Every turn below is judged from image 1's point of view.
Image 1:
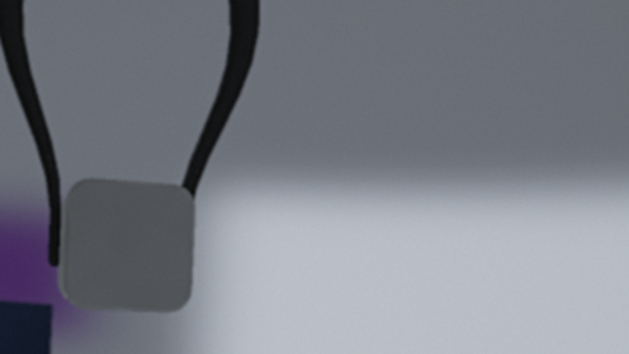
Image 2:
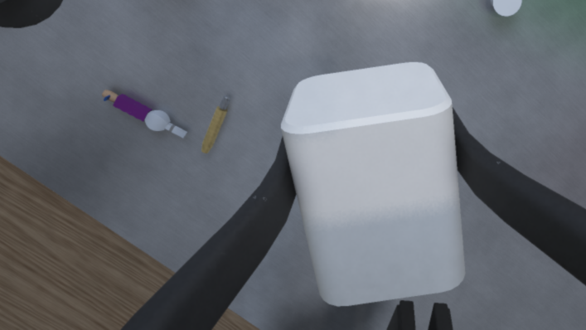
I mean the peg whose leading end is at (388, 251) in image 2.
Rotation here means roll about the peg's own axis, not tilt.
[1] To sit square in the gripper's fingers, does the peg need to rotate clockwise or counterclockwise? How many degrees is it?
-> Clockwise, 1°
